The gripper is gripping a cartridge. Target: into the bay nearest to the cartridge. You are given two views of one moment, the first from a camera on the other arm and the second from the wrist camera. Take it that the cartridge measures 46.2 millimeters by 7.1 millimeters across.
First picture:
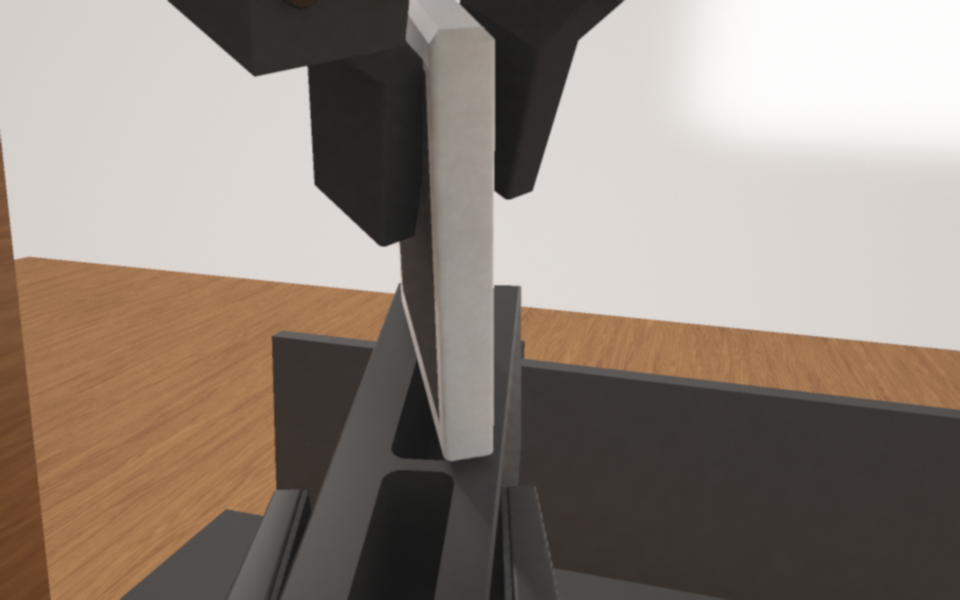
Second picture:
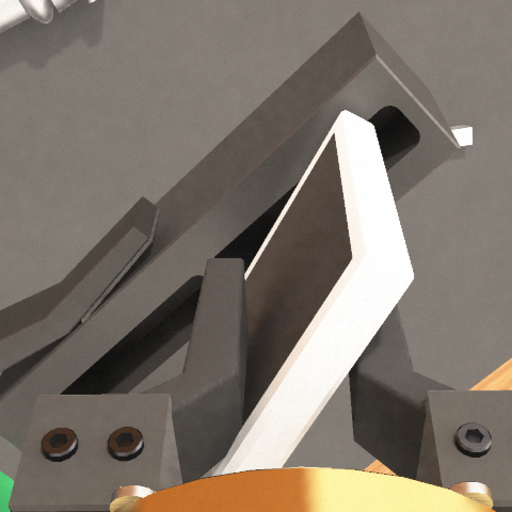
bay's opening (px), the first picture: (445, 362)
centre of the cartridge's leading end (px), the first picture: (441, 370)
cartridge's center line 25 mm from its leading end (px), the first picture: (436, 234)
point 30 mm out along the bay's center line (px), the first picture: (436, 197)
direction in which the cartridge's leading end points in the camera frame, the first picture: [0.01, 0.86, 0.51]
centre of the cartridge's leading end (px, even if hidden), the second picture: (299, 214)
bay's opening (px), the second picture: (312, 203)
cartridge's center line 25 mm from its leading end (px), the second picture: (301, 275)
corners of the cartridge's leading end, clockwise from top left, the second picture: (344, 114), (367, 126), (258, 304), (237, 294)
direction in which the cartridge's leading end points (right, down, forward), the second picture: [0.00, -0.47, 0.88]
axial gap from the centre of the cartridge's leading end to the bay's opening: 0.7 mm
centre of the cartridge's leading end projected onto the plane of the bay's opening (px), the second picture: (299, 213)
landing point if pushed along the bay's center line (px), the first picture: (441, 374)
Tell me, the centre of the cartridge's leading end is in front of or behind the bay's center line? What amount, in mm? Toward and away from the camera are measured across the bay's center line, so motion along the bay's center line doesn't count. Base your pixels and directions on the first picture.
3.3 mm in front
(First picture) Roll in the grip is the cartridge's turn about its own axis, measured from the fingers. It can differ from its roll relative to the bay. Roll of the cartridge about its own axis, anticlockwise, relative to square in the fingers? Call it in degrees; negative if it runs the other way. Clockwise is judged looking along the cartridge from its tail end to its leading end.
-29
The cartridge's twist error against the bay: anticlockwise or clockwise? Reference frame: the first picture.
The twist error is anticlockwise.
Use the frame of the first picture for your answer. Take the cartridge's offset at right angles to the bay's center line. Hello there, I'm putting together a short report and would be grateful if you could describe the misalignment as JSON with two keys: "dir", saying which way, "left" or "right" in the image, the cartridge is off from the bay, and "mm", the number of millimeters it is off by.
{"dir": "left", "mm": 0.8}
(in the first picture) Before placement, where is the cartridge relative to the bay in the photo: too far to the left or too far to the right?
It's too far to the left.
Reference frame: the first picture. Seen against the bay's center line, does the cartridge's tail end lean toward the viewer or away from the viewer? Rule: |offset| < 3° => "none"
none
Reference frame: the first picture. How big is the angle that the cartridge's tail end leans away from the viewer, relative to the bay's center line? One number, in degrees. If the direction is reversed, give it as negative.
-1
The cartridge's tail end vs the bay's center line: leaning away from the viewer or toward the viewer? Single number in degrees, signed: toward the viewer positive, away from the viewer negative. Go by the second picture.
-1
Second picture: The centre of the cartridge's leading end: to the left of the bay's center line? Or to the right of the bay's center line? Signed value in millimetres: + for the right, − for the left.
-2.7
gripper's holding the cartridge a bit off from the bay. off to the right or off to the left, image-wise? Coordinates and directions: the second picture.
to the left
